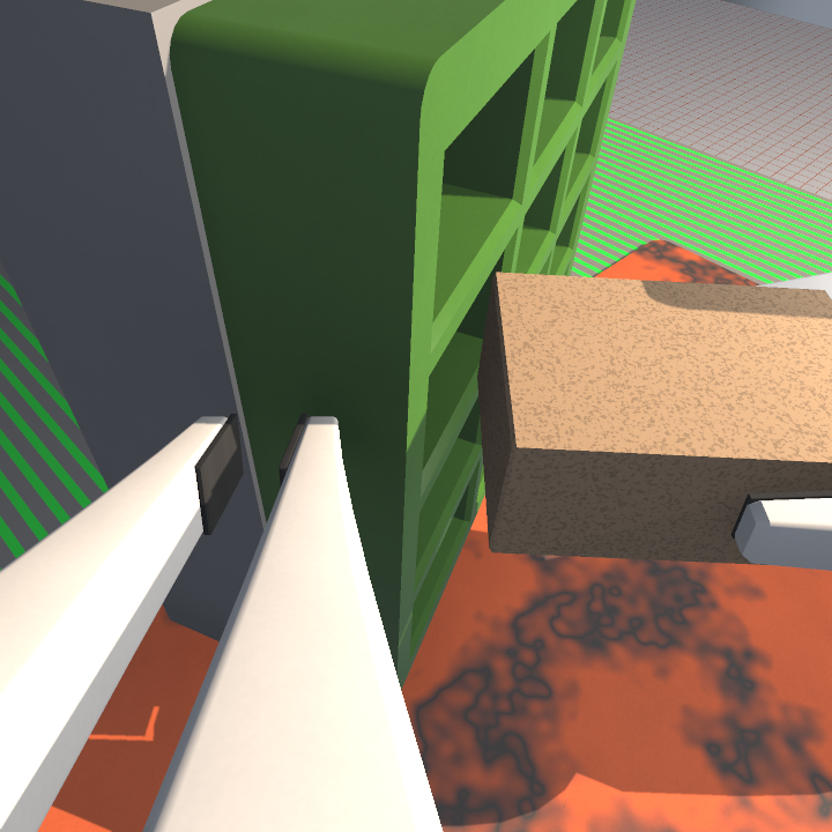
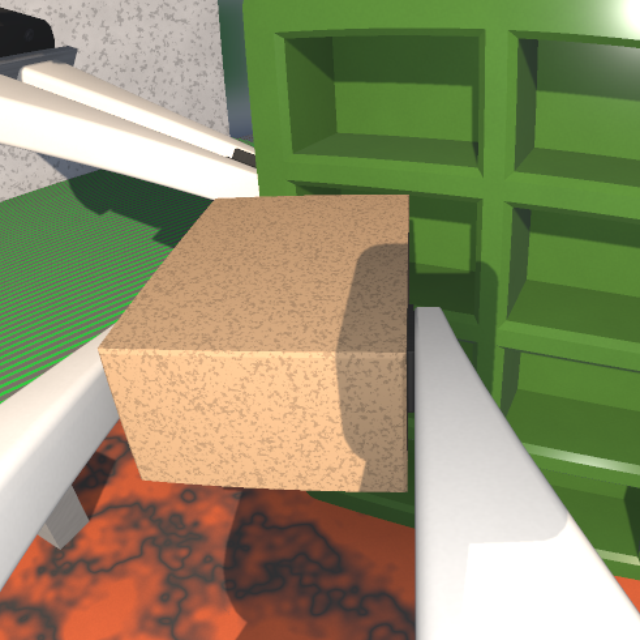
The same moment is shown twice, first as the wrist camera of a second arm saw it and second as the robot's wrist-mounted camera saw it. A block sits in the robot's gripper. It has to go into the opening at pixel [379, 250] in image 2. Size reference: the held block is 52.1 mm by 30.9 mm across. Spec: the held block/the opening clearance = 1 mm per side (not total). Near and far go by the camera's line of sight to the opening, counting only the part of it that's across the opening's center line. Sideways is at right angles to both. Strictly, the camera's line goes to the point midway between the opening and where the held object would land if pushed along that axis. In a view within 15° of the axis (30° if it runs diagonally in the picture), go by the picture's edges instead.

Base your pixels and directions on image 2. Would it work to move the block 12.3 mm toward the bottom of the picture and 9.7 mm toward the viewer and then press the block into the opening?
Not yet. Swing the block's rear end 15° toward the top of the picture and 16° away from the viewer, pivoting on its leading end. Then make that move, and push it straight in.
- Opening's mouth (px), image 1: [471, 357]
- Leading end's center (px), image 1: [490, 404]
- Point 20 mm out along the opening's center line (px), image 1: [556, 382]
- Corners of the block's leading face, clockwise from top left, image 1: [492, 276], [511, 446], [488, 547], [477, 376]
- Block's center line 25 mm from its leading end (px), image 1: [609, 410]
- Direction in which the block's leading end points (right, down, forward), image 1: [-1.00, -0.05, -0.02]
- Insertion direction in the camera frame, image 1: [-0.92, -0.30, 0.24]
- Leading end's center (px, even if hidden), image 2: [314, 248]
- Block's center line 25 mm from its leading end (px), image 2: [299, 291]
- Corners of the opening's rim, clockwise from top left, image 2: [291, 186], [474, 205], [471, 318], [302, 289]
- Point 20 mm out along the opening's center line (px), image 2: [347, 281]
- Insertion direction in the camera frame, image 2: [0.36, -0.45, 0.81]
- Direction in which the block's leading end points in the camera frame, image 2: [0.00, -0.49, 0.87]
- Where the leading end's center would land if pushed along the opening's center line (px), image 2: [330, 235]
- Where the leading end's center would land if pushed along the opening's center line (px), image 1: [448, 391]
